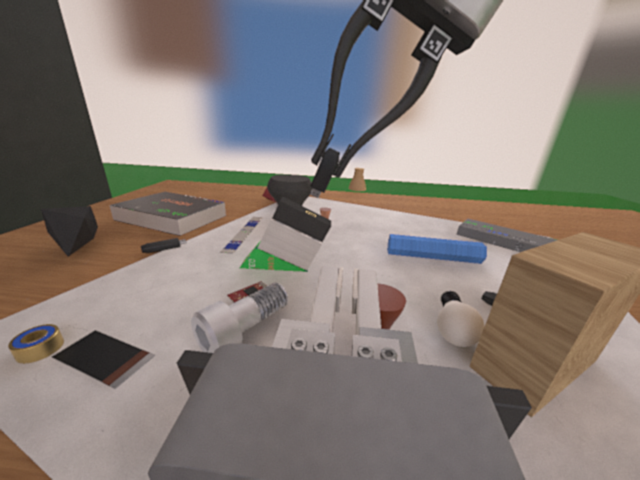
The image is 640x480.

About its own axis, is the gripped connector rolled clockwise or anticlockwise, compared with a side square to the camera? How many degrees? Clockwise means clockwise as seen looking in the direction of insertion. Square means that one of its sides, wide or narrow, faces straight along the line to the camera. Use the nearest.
Can't tell exactly from this view: probably between 35 degrees clockwise and 15 degrees anticlockwise. A closer look or another angle would help.

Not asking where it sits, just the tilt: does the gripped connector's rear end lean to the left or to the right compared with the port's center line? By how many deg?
left, 3 degrees

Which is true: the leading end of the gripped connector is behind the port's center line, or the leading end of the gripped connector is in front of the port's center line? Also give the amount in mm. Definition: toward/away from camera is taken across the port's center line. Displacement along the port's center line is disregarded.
Can't tell exactly from this view: somewhere between 12 mm in front and 1 mm behind. A closer look or another angle would help.

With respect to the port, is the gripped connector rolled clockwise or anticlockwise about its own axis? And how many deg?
Can't tell exactly from this view: probably between 42 degrees clockwise and 8 degrees anticlockwise. I'd look again from closer, or from another side.

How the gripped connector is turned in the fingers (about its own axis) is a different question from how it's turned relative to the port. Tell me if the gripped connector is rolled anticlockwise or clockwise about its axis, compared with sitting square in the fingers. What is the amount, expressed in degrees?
Unclear from this view: probably between 20 degrees clockwise and 30 degrees anticlockwise. A closer look or another angle would help.

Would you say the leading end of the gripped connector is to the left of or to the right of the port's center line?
left

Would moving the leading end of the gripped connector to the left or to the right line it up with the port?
right

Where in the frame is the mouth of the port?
[310, 213]

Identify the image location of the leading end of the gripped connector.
[314, 196]

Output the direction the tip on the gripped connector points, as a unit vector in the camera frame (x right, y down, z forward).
[-0.40, 0.83, 0.38]

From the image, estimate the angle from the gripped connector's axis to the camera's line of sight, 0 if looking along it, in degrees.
75 degrees

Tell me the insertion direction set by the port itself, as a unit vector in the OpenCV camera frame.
[-0.45, 0.81, 0.37]

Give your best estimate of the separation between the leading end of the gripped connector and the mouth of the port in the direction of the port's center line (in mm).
16 mm

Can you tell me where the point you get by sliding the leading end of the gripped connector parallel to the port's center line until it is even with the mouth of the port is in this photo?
[306, 211]

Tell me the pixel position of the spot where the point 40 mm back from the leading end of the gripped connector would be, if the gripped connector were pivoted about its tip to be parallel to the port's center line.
[335, 154]

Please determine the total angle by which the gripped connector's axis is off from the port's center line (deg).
3 degrees
